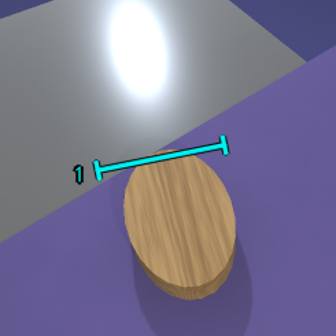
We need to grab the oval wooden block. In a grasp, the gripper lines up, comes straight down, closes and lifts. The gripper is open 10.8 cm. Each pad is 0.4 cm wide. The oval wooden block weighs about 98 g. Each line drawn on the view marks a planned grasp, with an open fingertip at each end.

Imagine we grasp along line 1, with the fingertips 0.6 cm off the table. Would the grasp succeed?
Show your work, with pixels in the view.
Open fingertips: [97, 170] and [224, 145]
Way in: clear.
Between the pads: nothing. They close 0.4 cm to the side of it.
Answer: No
